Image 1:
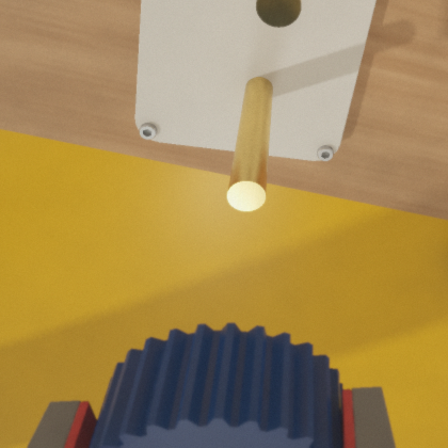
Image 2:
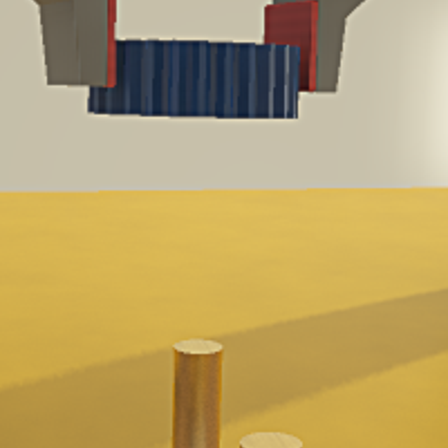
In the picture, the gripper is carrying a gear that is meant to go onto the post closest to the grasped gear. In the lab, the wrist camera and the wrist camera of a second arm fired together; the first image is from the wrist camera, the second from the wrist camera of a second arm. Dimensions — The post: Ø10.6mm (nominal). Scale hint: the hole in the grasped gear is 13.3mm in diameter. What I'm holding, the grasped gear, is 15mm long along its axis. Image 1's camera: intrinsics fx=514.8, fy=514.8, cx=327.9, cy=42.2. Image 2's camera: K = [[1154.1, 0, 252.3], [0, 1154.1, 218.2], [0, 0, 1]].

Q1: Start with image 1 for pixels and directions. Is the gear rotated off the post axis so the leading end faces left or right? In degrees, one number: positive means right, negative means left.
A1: 1
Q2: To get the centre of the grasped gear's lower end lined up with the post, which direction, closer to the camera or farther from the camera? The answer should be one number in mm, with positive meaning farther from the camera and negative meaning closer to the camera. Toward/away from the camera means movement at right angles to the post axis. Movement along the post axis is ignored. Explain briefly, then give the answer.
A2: Image 1: leading end at [228, 393], post at [246, 196]
Image 2: leading end at [193, 115], post at [198, 346]
Let g be the gap along the axis, d the offset away from image 1's camera, and s the offset to the right in image 1
s ≈ 1.0 mm
In image 1 it looks 36.6 mm out along the axis: 0.66 g + 0.75 d = 36.6
In image 2 it looks 48.8 mm out along the axis: 0.96 g + 0.28 d - 0.08 s = 48.8
Solving: g = 49.3 mm, d = 5.4 mm
Answer: -5.4
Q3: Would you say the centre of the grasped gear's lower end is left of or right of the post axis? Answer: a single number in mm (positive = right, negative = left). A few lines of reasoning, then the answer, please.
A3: Leading end at [228, 393], post at [246, 196]
Gap along the axis ≈ 49.6 mm
Pushed straight on, it lands at [248, 210]
Its miss has a component of 3.5 px right
Scale that way ≈ 3.61 px/mm
Offset = 3.5 / 3.61 = 1.0 mm
Answer: 1.0
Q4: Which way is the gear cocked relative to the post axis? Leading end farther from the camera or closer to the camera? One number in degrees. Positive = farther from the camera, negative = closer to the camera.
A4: -4
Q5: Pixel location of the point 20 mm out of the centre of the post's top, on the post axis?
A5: [239, 253]
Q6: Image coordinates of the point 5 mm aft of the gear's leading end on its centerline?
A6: [224, 422]
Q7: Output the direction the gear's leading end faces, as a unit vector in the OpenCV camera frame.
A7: [-0.04, -0.48, 0.88]
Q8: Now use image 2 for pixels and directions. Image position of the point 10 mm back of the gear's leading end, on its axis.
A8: [194, 67]
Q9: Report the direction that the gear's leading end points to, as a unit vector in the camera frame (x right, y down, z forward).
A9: [-0.03, 0.99, 0.11]
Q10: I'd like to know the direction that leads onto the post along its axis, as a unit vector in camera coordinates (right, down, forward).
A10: [-0.03, 0.98, 0.18]
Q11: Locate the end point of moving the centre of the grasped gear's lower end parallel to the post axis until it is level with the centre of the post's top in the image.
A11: [188, 340]
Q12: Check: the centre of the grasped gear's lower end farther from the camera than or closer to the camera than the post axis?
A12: Farther
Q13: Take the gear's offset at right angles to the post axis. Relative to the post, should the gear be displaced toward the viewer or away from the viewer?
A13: Toward the viewer
